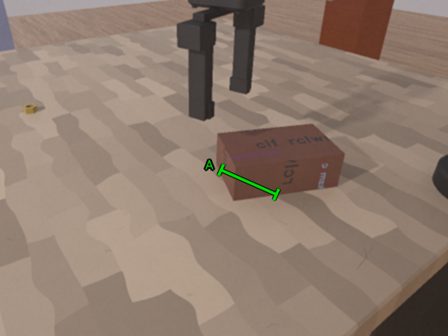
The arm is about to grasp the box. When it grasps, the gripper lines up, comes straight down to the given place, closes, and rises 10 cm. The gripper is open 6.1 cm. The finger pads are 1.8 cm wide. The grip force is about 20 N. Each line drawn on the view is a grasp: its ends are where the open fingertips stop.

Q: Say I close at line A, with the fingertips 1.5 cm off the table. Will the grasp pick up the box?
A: No
